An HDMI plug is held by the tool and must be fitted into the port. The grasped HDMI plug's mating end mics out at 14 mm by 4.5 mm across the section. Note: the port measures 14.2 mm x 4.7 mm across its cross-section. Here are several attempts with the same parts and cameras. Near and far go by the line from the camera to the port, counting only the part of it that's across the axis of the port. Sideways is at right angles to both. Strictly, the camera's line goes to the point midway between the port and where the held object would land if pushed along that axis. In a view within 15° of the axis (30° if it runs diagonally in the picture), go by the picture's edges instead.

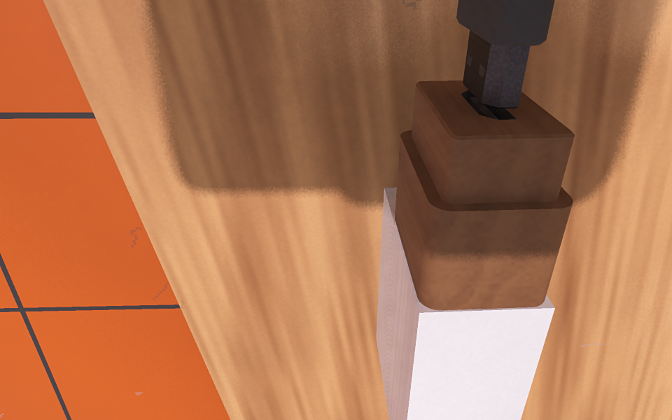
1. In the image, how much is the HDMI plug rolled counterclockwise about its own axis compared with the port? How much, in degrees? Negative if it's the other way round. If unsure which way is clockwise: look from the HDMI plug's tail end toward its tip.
0
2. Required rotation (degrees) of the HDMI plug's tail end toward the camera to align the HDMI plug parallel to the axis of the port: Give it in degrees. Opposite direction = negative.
0
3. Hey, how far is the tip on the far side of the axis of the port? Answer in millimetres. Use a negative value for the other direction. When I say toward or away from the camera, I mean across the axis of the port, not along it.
0.0
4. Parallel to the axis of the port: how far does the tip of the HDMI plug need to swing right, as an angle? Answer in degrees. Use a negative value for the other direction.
0
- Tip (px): (485,94)

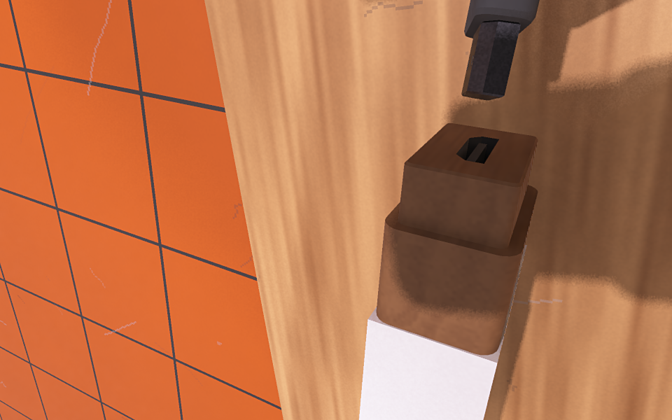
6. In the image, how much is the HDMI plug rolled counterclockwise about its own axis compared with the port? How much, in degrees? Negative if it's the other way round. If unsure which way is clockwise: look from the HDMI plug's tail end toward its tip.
14
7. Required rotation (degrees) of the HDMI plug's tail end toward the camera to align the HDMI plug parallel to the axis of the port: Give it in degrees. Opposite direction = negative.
14
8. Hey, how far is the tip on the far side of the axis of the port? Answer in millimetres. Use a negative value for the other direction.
-7.1
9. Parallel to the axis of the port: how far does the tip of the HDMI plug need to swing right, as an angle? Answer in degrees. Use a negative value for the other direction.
3
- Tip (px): (479,96)

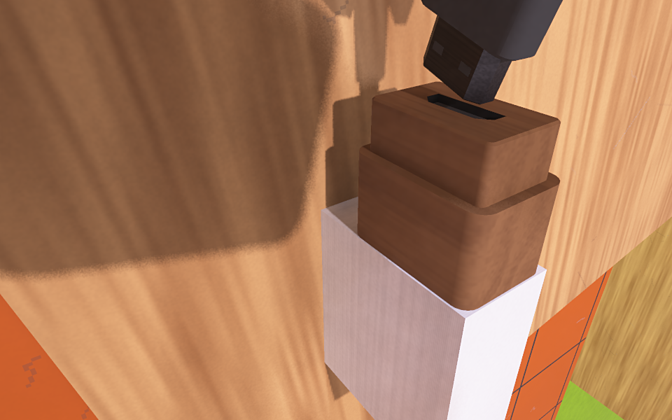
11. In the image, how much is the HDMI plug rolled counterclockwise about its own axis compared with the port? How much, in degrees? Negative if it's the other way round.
-2
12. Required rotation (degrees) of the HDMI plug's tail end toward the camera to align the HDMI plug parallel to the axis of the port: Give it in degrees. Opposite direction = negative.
-13
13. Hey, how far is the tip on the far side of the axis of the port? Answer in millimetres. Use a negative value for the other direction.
1.0
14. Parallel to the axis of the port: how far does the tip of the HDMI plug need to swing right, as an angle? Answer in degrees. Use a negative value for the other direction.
13
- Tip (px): (452,80)

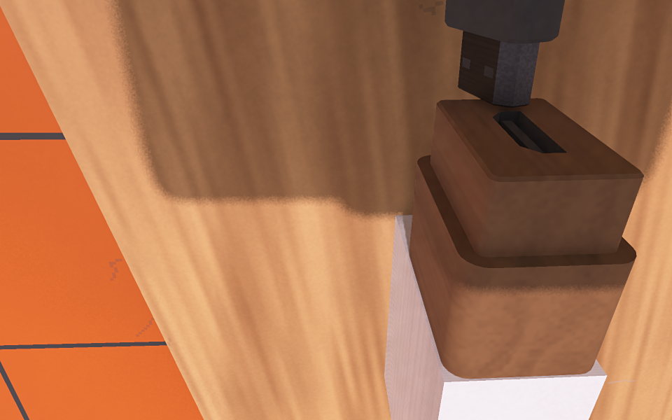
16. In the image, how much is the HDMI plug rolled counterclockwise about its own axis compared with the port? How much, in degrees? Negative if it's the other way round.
14
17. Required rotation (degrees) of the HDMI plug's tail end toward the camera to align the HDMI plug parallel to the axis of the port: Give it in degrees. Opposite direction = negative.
1
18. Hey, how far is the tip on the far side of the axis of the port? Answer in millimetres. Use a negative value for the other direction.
12.3
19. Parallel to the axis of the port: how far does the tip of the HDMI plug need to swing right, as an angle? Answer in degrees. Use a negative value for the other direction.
-2
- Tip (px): (487,94)

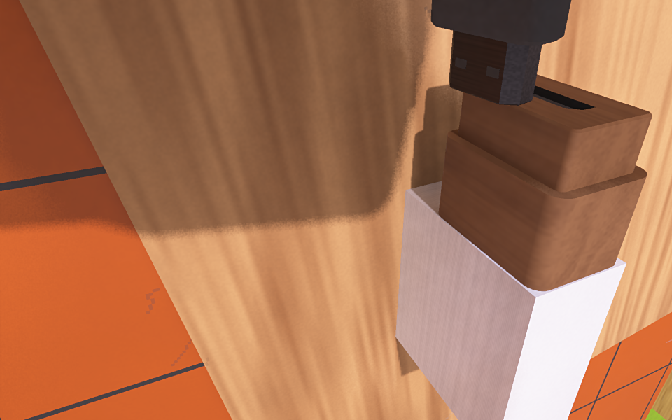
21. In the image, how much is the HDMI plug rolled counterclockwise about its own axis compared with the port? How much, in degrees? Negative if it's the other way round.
8
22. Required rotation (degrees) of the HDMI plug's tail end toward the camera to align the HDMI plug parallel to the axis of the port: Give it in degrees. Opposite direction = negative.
-2
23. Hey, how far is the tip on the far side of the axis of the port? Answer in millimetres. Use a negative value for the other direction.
-11.4
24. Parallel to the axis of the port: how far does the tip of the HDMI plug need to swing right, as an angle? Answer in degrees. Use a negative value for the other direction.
-1
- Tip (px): (483,93)
